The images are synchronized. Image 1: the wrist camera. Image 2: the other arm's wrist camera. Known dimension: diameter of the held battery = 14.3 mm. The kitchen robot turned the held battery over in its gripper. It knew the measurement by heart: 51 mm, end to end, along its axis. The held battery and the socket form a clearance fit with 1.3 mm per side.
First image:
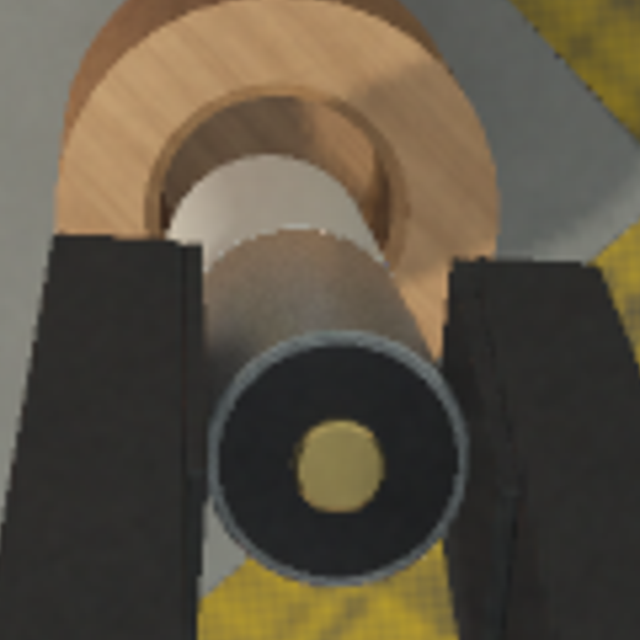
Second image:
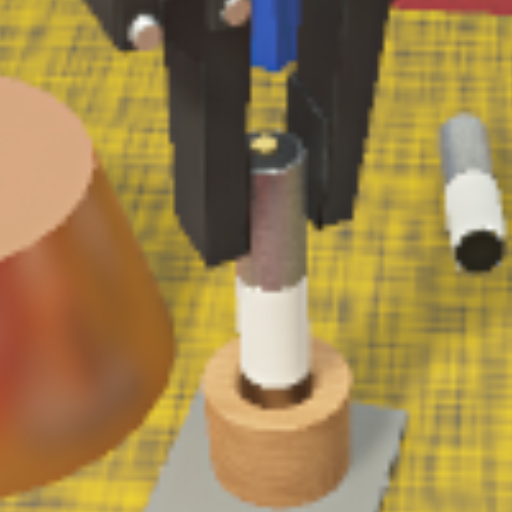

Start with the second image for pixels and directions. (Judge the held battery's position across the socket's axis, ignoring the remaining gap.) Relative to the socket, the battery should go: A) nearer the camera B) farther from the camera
B

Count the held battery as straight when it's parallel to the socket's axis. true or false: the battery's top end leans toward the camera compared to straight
false
